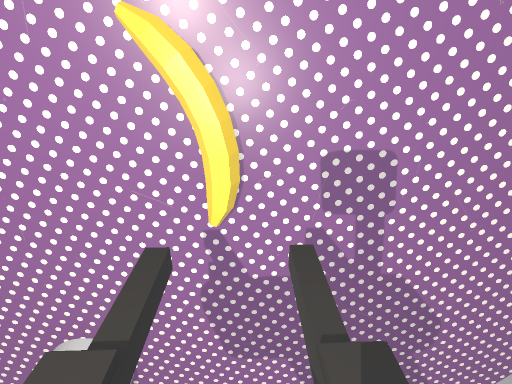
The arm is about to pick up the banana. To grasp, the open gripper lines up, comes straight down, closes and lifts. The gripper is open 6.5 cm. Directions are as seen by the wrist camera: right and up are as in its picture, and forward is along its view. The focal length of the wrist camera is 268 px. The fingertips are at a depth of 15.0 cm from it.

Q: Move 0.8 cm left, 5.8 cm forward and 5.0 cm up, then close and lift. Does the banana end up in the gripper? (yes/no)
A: yes
